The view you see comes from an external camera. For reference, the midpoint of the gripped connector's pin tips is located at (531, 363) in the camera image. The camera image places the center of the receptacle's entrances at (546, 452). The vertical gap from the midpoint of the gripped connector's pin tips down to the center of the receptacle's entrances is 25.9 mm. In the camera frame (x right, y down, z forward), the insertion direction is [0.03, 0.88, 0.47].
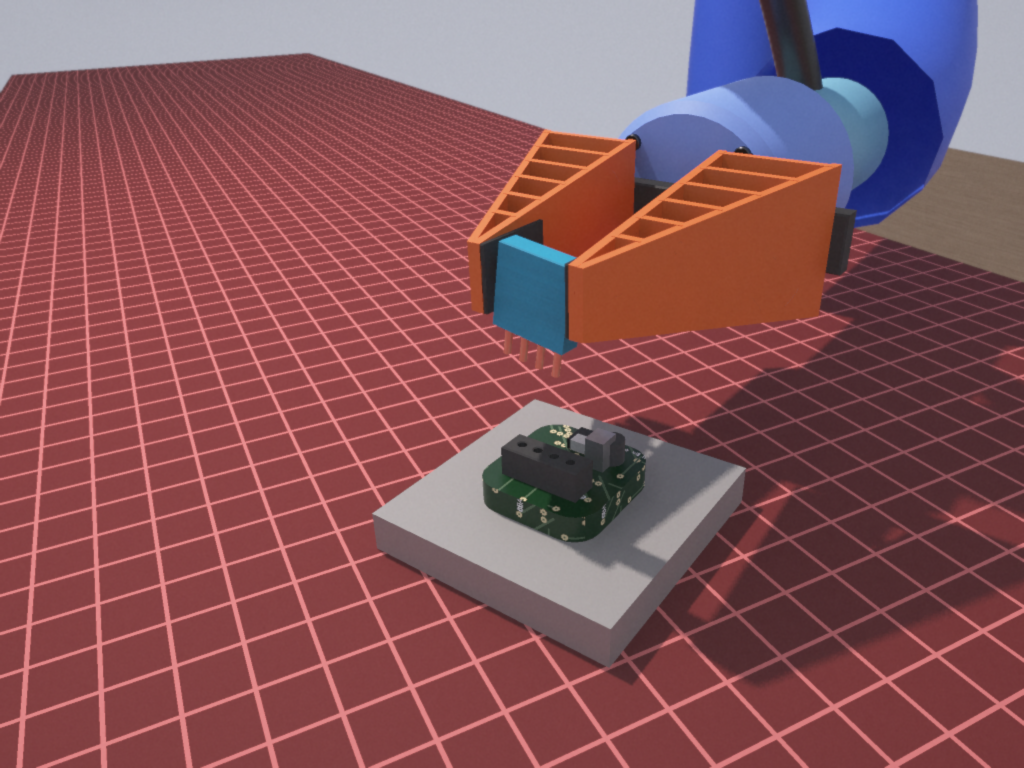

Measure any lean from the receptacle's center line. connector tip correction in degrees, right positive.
6
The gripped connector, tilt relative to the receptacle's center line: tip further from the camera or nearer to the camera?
Further
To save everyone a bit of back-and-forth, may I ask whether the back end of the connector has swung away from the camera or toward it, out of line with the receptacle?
Toward
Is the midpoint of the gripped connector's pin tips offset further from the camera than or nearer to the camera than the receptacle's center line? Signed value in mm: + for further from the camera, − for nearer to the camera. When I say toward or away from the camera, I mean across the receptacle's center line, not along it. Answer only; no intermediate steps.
0
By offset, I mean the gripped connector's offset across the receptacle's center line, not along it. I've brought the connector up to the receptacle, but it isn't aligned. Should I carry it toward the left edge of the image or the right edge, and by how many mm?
The right edge, 3 mm
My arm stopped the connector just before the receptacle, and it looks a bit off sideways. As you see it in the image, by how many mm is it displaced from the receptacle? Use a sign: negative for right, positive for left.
+3 mm
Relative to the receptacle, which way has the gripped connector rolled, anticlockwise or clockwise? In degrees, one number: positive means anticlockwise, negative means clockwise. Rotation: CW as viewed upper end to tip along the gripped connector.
-3
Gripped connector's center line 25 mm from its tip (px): (541, 270)
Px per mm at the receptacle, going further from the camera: 2.1
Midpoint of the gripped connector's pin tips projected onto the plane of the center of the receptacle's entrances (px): (532, 452)
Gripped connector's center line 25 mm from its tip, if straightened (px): (529, 267)
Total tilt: 7 degrees
